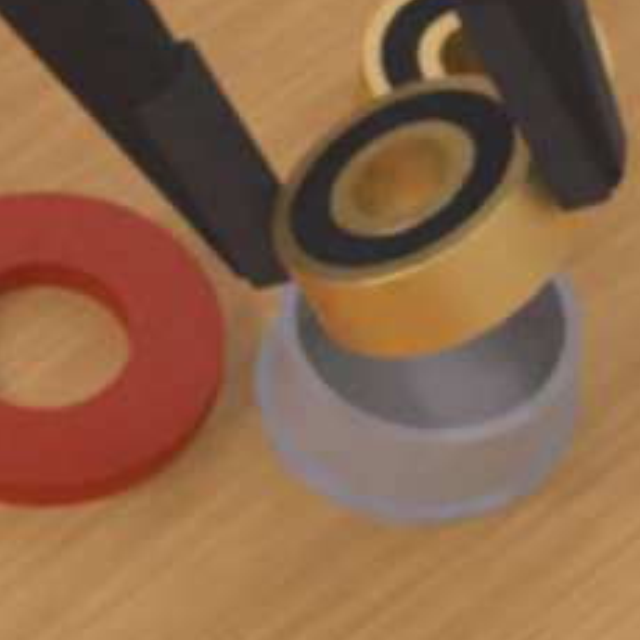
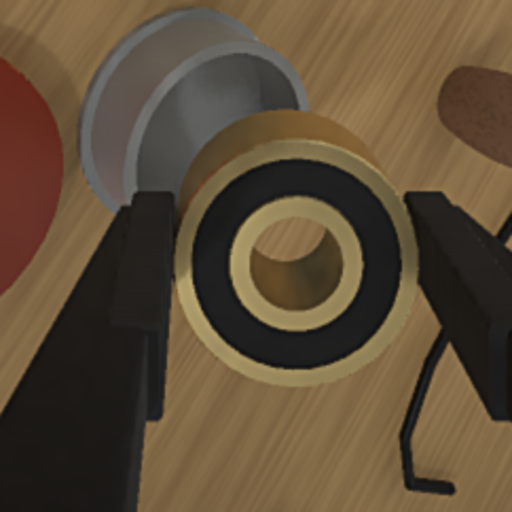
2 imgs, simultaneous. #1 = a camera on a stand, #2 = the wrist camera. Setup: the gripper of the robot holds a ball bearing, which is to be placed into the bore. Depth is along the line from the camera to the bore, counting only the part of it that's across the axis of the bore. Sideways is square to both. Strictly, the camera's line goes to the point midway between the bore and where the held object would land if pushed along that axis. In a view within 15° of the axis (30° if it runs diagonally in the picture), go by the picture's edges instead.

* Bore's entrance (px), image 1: (430, 318)
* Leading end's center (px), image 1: (444, 251)
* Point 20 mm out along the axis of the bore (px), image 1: (448, 225)
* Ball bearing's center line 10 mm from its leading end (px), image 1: (412, 197)
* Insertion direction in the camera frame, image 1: [0.05, 0.50, 0.87]
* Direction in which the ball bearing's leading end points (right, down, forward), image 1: [0.52, 0.59, 0.62]
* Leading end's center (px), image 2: (285, 219)
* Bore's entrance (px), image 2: (224, 148)
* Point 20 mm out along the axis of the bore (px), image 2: (290, 201)
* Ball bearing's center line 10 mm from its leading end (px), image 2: (293, 250)
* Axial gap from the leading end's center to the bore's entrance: 19 mm
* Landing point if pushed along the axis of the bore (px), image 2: (222, 167)
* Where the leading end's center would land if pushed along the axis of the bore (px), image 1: (426, 339)
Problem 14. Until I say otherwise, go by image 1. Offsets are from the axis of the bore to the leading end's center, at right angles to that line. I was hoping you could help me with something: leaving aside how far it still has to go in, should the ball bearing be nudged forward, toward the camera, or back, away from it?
back
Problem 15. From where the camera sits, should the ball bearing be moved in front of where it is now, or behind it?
behind
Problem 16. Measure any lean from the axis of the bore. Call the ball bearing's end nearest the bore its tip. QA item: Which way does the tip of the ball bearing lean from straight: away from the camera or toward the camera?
The tip leans 5° toward the camera.
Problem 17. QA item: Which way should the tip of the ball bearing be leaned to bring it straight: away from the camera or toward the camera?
The tip should be leaned 5° away from the camera.
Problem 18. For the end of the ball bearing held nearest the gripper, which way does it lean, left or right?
left
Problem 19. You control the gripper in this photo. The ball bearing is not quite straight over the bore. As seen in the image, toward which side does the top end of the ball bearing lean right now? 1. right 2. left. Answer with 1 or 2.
2
